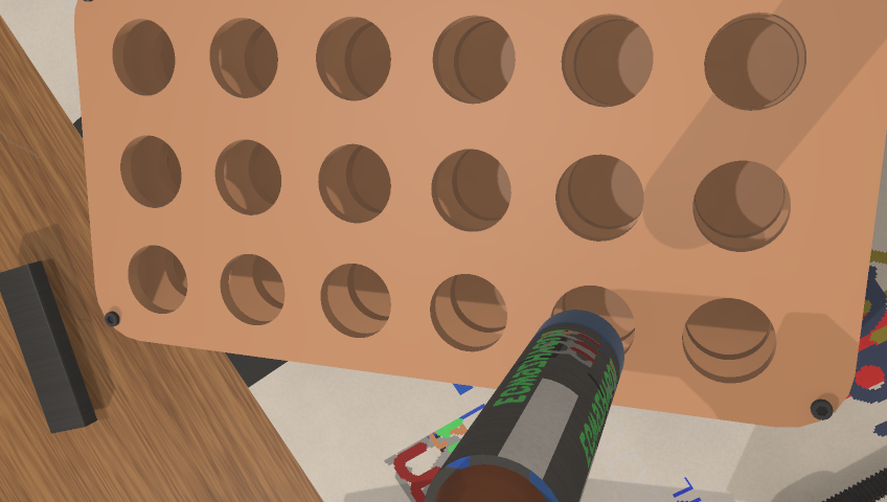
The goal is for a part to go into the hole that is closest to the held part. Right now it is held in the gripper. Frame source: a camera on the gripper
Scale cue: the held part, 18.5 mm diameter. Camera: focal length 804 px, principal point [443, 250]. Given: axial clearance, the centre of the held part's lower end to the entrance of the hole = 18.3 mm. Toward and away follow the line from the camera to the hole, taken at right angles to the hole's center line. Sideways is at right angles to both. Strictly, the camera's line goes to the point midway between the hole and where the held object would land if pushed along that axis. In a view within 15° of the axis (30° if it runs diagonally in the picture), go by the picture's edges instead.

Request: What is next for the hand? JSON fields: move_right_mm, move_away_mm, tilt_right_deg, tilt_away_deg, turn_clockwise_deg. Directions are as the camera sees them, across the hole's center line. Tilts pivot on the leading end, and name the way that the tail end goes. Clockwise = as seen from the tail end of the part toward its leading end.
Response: {"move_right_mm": 0.0, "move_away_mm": -0.1, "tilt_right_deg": 0, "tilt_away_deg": 0, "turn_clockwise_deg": 0}
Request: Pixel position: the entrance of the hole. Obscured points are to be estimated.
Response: [591, 326]
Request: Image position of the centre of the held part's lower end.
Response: [578, 352]
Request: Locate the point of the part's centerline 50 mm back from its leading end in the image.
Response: [525, 459]
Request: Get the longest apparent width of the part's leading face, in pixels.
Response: 82 px
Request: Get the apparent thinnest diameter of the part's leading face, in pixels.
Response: 75 px
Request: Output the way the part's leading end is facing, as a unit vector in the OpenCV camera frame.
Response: [0.31, -0.20, 0.93]
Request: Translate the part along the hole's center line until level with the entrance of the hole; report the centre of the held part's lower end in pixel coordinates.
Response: [591, 326]
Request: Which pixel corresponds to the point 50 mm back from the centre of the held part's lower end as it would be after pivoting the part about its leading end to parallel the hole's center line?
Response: [524, 459]
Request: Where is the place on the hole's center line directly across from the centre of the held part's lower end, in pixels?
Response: [578, 351]
